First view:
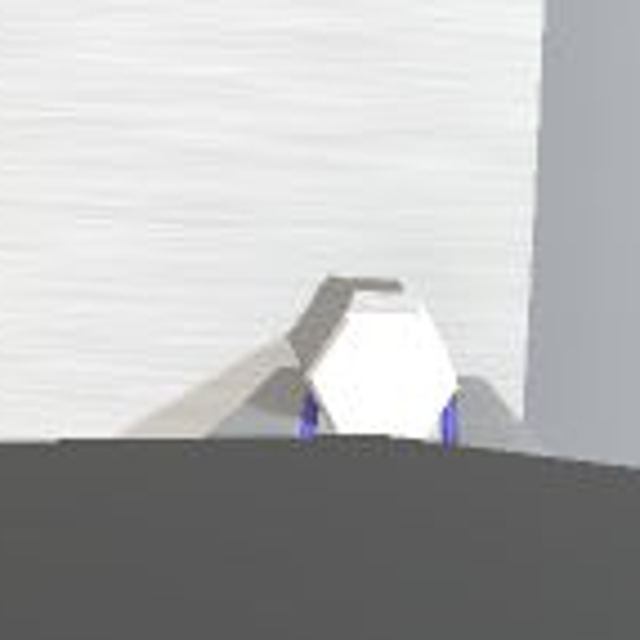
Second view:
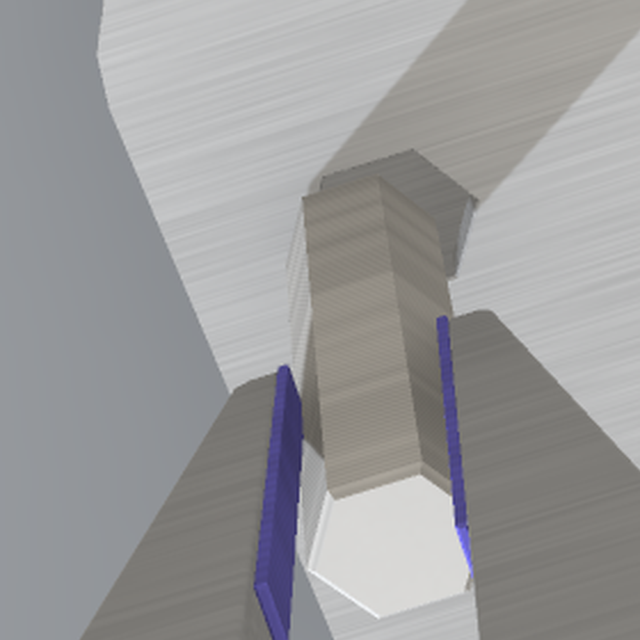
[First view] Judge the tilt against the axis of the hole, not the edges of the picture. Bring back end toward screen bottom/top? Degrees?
Toward screen top, 2°

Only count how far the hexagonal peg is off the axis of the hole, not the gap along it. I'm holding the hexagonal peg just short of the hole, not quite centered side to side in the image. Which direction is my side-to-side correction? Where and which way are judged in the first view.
Leftward.

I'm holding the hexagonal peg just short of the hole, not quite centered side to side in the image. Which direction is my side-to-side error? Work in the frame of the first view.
Rightward.
